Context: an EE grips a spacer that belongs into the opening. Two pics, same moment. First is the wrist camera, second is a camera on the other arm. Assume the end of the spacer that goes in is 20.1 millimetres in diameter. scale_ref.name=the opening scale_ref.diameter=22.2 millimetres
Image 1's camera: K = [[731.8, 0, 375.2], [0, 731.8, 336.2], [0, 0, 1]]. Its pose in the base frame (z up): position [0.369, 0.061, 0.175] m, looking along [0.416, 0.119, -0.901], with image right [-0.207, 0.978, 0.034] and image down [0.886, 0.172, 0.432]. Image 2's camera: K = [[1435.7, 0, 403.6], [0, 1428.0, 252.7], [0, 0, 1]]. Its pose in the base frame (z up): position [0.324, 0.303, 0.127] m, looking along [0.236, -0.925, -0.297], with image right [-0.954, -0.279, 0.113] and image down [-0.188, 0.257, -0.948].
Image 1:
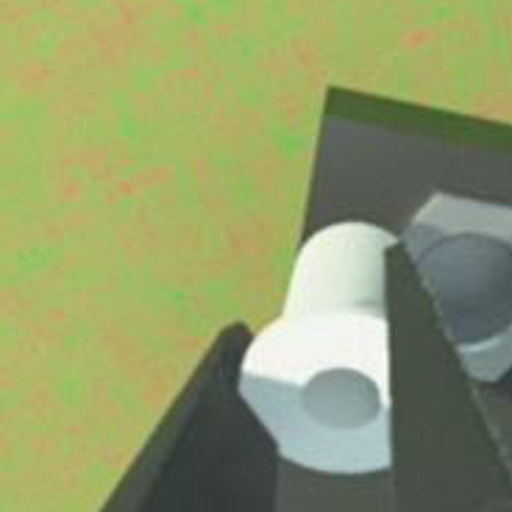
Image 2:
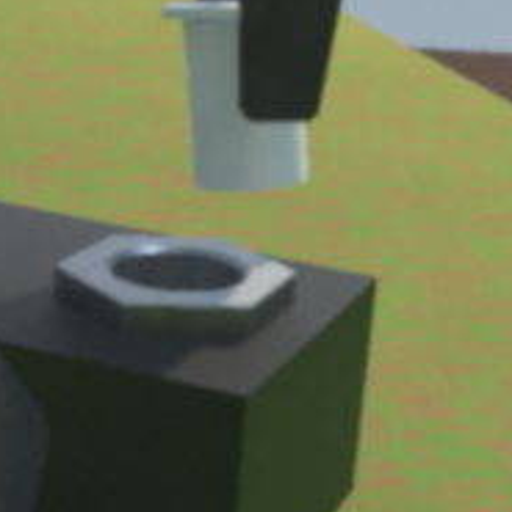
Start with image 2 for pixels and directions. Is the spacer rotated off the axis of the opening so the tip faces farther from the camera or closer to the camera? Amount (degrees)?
Closer, 6°
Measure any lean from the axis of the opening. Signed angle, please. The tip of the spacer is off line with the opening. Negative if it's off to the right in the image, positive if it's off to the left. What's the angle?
-8°
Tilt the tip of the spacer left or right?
Left
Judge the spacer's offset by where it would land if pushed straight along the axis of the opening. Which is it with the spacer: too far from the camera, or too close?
Too far from the camera, 19.3 mm.
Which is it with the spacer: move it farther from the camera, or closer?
Move it closer to the camera, 19.3 mm.
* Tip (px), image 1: (355, 278)
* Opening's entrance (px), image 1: (468, 294)
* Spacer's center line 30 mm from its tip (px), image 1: (342, 391)
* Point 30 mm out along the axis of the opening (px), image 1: (498, 370)
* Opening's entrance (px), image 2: (178, 267)
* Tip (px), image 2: (251, 181)
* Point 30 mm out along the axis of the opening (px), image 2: (190, 92)
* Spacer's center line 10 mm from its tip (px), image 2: (247, 125)
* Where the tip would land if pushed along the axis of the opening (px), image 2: (246, 238)
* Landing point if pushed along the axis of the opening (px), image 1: (355, 256)
